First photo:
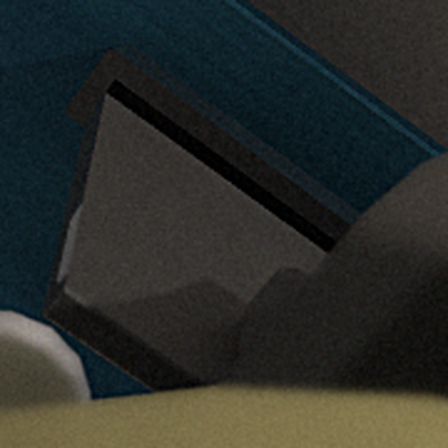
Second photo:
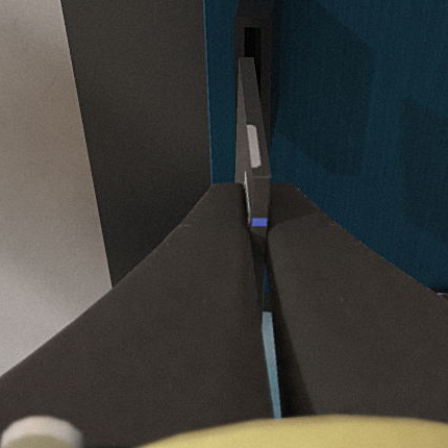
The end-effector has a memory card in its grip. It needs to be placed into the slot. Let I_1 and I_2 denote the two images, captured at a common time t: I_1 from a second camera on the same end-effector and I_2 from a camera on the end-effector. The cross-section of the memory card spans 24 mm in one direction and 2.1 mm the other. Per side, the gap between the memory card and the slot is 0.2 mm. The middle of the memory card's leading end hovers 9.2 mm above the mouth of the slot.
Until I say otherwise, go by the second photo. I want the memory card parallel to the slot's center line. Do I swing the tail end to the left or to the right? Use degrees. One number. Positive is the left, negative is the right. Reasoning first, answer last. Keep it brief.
Leading end at (243, 129)
30 mm back along its center line: (256, 250)
If it were straight, that would be at (210, 278)
The difference has a component of 38.5 px to the right
At about 7.97 px/mm, that's 38.5 / 7.97 = 4.8 mm
Its tail end leans asin(4.8 / 30) = 9° that way, so its leading end points to the left
Answer: 9
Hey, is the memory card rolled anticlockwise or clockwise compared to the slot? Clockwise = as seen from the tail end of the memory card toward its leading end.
Clockwise
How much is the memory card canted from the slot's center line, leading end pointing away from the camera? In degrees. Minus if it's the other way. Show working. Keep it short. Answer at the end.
Leading end at (243, 129)
30 mm back along its center line: (256, 250)
If it were straight, that would be at (210, 278)
The difference has a component of 31.8 px nearer to the camera
At about 5.22 px/mm, that's 31.8 / 5.22 = 6.1 mm
Its tail end leans asin(6.1 / 30) = 12° that way, so its leading end points further from the camera
Answer: 12
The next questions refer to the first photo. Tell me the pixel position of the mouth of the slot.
(242, 194)
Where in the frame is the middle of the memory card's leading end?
(240, 207)
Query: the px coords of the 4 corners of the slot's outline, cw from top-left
(115, 78), (389, 280), (368, 307), (94, 107)
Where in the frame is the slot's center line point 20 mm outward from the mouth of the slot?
(232, 229)
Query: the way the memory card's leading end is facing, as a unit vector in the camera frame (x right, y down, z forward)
[0.00, -0.42, 0.91]
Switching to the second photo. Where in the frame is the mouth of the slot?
(252, 93)
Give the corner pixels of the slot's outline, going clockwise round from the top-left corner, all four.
(244, 26), (261, 27), (260, 152), (245, 151)
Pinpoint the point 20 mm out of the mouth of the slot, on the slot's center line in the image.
(233, 178)
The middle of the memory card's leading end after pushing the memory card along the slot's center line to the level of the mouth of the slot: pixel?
(251, 93)
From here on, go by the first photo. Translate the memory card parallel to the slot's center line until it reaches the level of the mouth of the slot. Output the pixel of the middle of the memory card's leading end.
(244, 192)
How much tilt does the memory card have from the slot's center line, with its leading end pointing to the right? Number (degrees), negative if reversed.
-1
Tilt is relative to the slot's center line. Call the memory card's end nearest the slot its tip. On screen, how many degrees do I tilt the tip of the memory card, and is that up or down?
15°, down
